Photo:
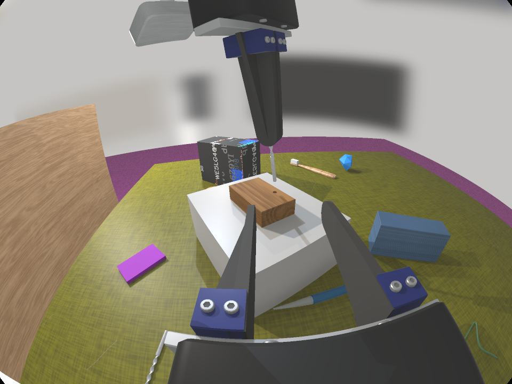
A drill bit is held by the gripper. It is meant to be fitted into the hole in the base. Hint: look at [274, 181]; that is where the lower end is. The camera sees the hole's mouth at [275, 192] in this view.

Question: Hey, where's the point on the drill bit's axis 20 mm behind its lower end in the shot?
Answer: [272, 163]
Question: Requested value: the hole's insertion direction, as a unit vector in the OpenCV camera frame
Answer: [0.03, 0.89, 0.46]
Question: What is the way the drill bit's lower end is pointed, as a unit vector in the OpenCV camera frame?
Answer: [0.15, 0.79, 0.59]
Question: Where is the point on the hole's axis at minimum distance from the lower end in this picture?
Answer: [275, 181]
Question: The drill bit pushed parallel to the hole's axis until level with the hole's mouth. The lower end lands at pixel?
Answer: [274, 191]
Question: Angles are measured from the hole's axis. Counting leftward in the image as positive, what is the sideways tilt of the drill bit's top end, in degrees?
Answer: 5.8°
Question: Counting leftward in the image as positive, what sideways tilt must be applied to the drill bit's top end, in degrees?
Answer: -5.8°
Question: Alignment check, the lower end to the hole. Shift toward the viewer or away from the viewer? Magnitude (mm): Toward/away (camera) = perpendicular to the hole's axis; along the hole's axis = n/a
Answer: Can't tell exactly from this view: somewhere between 9.0 mm toward and 1.0 mm away. A closer look or another angle would help.
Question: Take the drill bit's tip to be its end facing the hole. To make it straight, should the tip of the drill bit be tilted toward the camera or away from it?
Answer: The tip should be tilted 10.1° toward the camera.
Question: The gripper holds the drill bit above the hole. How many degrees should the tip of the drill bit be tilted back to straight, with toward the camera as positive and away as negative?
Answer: +10.1°
